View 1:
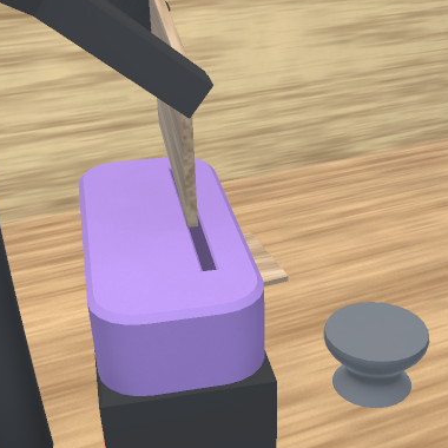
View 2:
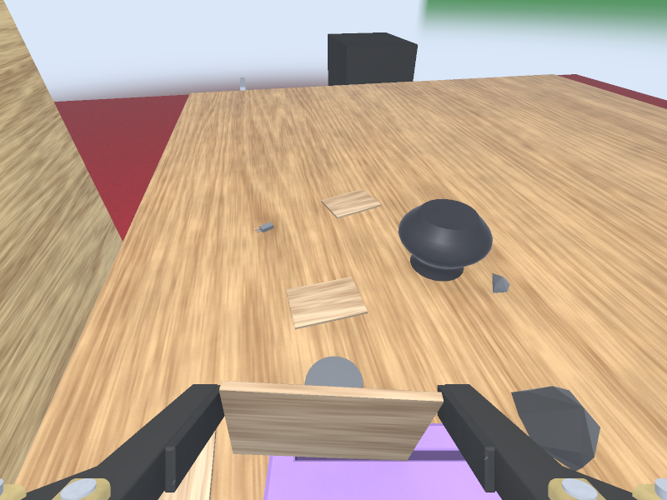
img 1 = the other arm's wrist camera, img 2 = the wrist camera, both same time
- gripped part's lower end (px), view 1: (176,169)
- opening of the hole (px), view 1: (190,211)
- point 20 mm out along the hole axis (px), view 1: (186,143)
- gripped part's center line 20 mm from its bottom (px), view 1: (172,107)
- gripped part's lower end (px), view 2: (321,453)
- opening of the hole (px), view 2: (380,454)
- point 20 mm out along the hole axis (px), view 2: (385,431)
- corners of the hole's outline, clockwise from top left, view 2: (295,449), (464,449), (467,459), (294,459)
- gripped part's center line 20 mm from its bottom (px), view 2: (326,429)
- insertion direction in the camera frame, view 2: [0.00, 0.78, 0.63]
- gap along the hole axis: 3 mm
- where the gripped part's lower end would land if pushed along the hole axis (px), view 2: (321,457)
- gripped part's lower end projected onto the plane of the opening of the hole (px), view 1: (177,180)
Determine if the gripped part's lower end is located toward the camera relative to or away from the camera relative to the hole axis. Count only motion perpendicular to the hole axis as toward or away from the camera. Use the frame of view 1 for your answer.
away
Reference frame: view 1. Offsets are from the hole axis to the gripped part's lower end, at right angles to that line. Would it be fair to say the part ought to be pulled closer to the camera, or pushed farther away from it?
pulled
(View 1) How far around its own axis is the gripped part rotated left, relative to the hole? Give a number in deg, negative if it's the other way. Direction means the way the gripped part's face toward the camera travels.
0
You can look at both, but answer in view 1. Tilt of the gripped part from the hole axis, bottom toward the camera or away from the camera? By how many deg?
away, 6 degrees
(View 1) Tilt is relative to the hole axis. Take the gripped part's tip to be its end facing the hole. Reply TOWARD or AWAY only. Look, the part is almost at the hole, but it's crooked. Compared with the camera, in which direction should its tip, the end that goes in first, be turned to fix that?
TOWARD
